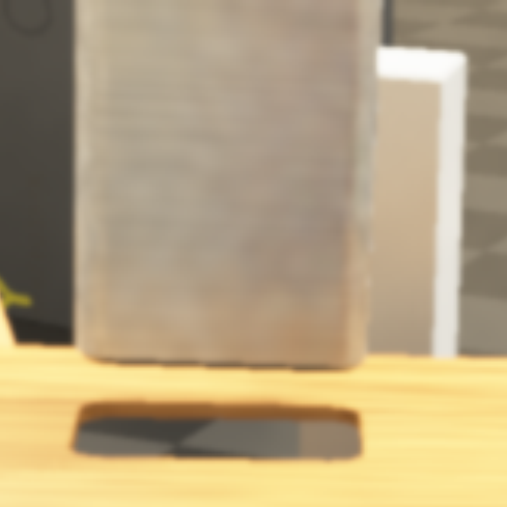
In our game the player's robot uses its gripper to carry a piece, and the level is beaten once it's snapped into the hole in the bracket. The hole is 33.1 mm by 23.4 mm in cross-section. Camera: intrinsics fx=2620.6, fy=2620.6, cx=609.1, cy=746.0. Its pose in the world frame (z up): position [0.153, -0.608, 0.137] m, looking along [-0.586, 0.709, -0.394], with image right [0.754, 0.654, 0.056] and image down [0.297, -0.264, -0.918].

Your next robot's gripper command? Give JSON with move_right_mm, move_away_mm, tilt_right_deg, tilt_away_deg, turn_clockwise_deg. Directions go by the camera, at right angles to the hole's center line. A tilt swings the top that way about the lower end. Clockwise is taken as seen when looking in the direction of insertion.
{"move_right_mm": -0.2, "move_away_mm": -4.5, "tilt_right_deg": -1, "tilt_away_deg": 0, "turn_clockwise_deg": 3}
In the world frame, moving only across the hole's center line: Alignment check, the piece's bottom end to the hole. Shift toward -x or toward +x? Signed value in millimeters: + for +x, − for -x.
3.3
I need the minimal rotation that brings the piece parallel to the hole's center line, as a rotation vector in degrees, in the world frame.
[1, -1, 0]
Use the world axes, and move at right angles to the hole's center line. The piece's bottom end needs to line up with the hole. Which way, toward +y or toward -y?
-y
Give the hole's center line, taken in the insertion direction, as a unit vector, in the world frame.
[0.00, 0.00, -1.00]
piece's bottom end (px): (220, 346)
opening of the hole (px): (219, 430)
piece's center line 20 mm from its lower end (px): (224, 173)
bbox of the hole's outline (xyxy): [65, 398, 365, 463]
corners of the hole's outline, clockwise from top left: (81, 398), (360, 405), (365, 463), (65, 457)
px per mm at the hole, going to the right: 8.7
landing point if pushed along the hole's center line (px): (220, 419)
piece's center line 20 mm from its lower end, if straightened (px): (220, 173)
